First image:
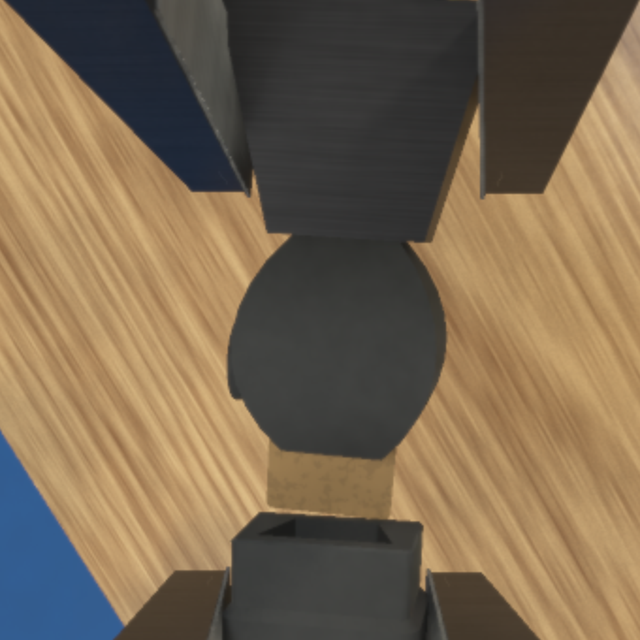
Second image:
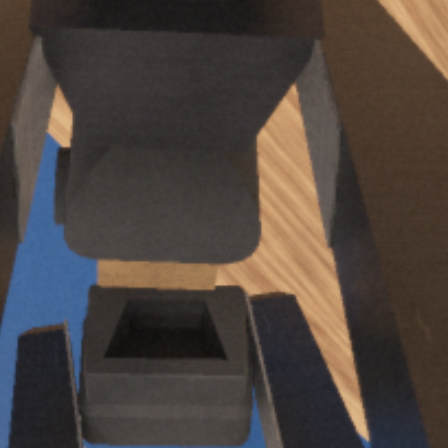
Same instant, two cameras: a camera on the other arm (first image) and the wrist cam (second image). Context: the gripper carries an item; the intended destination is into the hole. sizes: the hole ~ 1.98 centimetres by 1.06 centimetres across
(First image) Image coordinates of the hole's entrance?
(330, 529)
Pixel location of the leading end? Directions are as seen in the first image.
(333, 506)
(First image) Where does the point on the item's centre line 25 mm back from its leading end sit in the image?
(344, 340)
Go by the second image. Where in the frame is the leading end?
(156, 262)
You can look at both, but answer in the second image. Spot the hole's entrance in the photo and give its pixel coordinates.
(165, 328)
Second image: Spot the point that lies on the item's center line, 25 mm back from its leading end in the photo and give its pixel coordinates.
(163, 174)
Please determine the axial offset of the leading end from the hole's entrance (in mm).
0.6 mm
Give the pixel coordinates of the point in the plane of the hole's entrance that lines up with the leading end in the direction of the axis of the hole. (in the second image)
(156, 264)
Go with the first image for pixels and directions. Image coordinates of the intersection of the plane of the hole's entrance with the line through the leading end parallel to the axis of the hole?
(333, 509)
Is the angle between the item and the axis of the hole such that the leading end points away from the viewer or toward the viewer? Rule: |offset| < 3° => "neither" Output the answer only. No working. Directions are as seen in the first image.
neither
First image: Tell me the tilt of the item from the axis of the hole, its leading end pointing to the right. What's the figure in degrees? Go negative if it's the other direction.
-3
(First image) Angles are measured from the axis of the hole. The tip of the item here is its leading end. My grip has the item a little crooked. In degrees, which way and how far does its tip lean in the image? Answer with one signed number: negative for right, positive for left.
3°
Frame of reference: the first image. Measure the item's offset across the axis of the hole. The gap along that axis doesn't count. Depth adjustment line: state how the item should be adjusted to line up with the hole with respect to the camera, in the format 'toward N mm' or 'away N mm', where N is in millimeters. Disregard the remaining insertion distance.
toward 12.1 mm
